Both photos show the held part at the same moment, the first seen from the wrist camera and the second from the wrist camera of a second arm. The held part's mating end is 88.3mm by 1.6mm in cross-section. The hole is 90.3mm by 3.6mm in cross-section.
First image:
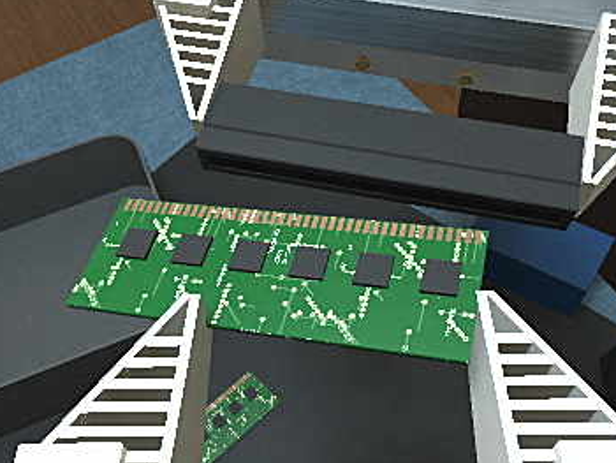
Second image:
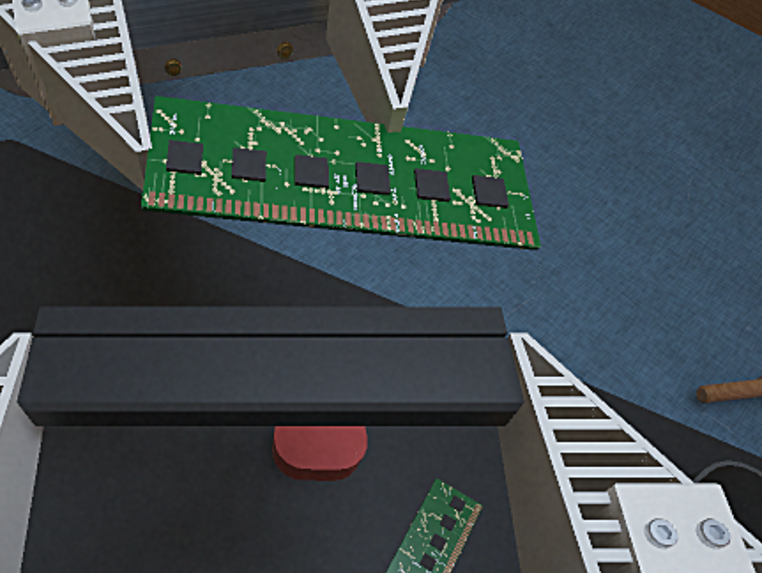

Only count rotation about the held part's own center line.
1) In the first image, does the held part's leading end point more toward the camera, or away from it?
Away
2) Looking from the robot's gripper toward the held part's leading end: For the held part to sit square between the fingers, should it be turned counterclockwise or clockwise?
Clockwise
